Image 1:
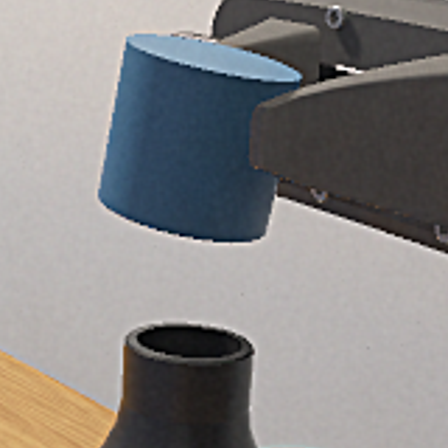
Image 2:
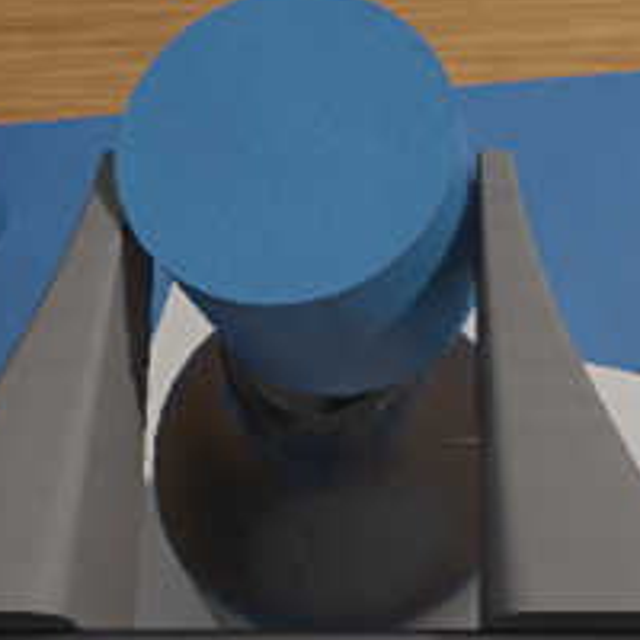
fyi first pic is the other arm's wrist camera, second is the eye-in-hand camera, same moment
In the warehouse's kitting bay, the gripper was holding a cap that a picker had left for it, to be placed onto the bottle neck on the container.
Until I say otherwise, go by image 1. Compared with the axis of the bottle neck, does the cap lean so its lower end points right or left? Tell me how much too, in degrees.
9° left
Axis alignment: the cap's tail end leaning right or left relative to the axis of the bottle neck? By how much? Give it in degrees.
9° right
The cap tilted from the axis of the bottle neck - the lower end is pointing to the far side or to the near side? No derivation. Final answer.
far side
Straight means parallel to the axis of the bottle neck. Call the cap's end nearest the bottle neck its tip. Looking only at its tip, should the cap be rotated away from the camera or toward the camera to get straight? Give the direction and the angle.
Toward the camera, 3°
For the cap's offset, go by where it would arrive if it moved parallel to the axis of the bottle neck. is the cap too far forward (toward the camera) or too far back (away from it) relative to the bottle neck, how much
too far back, 3.2 mm
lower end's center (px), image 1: (182, 213)
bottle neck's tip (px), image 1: (189, 341)
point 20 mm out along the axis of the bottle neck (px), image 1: (196, 229)
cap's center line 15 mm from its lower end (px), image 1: (199, 130)
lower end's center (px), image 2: (343, 256)
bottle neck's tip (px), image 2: (317, 338)
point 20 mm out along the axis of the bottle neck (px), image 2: (305, 264)
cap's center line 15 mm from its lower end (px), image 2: (315, 199)
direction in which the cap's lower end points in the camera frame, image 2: [0.13, 0.38, 0.92]
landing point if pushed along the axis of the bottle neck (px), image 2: (352, 339)
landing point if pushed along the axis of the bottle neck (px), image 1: (175, 334)
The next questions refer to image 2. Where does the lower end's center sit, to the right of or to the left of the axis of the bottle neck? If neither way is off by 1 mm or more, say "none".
right
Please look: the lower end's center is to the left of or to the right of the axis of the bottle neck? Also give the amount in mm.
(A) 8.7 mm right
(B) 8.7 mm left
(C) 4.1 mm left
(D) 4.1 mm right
D
